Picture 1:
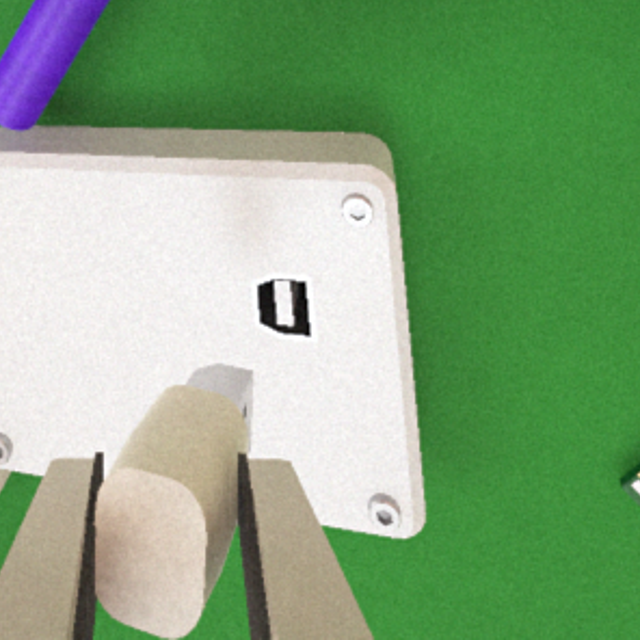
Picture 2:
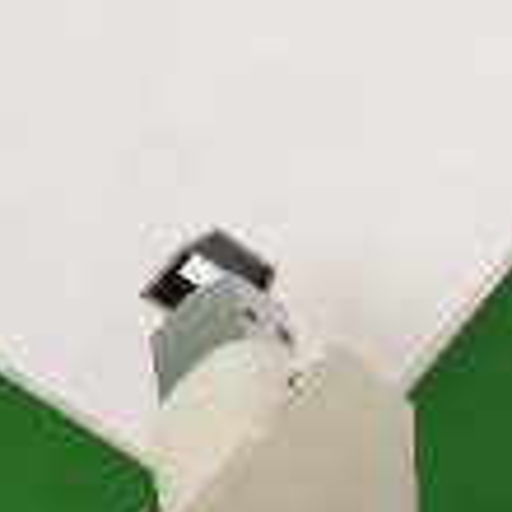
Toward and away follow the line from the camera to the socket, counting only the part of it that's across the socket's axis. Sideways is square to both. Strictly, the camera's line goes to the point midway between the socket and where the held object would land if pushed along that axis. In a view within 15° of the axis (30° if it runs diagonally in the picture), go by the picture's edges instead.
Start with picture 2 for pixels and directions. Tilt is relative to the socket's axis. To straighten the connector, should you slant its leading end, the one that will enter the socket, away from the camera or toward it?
away

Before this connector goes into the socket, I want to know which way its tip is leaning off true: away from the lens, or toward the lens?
Toward the lens

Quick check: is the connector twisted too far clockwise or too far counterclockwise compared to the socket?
clockwise

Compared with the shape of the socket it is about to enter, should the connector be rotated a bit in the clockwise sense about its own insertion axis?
No

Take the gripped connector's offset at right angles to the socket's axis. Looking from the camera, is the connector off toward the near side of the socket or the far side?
Near side

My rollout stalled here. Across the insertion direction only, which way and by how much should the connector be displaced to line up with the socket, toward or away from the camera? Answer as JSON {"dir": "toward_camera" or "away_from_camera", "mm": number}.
{"dir": "away_from_camera", "mm": 5.1}

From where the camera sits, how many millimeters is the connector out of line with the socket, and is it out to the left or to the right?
1.7 mm, to the right

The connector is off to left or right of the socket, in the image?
Right

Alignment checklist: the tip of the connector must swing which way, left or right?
right

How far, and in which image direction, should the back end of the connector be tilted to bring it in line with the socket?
17° to the left

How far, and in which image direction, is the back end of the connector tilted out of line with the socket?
17° to the right
